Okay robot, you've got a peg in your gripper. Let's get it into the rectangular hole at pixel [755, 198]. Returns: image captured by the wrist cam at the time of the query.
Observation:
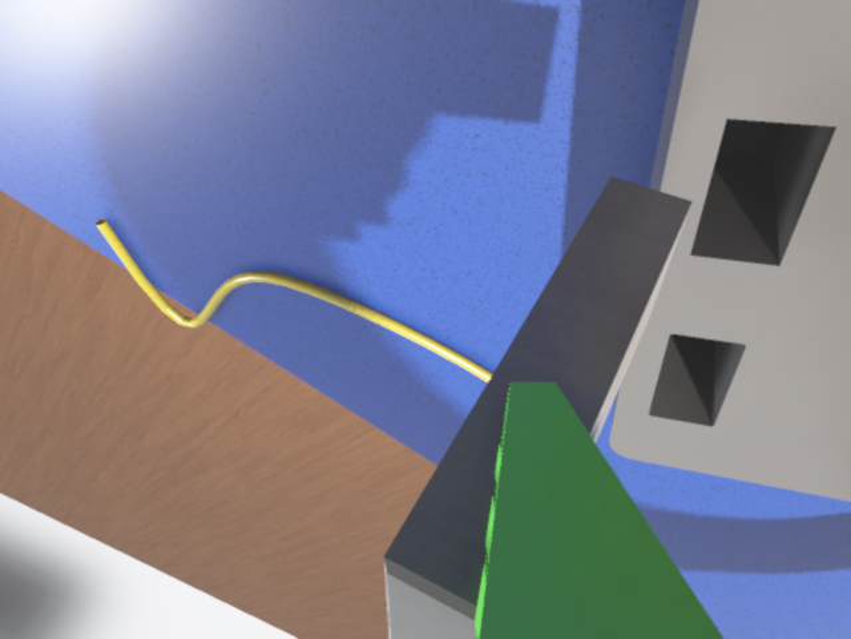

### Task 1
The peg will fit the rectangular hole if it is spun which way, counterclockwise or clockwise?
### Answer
counterclockwise
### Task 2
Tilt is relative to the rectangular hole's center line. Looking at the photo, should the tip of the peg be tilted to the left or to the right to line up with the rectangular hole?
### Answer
To the left.
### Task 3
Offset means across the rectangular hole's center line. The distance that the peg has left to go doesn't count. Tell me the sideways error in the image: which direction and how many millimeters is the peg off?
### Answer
Left, 25.1 mm
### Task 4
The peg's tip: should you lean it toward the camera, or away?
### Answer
toward
